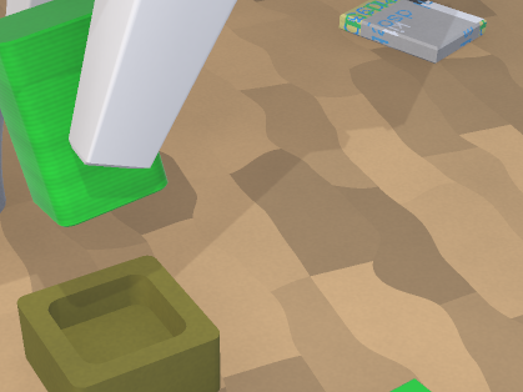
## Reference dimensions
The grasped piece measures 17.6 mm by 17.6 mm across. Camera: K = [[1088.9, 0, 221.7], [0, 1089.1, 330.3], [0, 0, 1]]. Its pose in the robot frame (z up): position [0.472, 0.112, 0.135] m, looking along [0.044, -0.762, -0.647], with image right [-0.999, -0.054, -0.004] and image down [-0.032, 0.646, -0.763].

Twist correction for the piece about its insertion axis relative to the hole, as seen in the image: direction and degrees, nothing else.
counterclockwise 3°

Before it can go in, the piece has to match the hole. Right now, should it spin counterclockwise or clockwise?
counterclockwise

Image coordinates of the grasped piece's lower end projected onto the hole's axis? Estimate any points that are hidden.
(105, 191)

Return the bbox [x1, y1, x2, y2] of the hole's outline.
[42, 270, 192, 368]

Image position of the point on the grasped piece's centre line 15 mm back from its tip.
(69, 99)

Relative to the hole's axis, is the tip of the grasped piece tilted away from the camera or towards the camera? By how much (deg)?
12 degrees towards

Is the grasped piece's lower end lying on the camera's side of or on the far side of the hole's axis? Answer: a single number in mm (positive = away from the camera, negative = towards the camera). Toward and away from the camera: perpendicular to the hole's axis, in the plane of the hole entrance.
-0.4

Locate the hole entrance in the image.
(116, 316)

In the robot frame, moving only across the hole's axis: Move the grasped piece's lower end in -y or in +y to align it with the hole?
-y

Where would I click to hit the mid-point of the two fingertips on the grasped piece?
(69, 116)

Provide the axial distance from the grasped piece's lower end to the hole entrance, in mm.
24.8

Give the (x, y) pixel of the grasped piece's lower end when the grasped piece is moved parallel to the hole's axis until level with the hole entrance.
(111, 319)

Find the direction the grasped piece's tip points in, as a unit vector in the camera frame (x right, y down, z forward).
[0.24, 0.84, 0.48]

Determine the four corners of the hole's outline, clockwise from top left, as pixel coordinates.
(42, 304), (141, 270), (192, 330), (88, 368)

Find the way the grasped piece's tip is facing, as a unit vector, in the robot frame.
[-0.24, 0.16, -0.96]

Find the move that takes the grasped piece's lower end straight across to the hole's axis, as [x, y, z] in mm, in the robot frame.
[-0.9, -0.6, 0.0]

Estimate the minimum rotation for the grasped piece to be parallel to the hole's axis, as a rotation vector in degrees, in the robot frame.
[-10, -14, 0]

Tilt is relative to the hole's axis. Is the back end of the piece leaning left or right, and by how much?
Left, 12°

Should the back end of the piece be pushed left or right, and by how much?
Right, 12°

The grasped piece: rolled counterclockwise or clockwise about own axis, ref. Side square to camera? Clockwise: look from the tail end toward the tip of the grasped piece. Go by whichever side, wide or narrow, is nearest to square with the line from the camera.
counterclockwise

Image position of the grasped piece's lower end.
(99, 193)

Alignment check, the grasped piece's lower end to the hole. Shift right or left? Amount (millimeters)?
1.0 mm right

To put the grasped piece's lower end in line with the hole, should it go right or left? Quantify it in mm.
1.0 mm right

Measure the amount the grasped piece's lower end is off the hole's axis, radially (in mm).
1.1
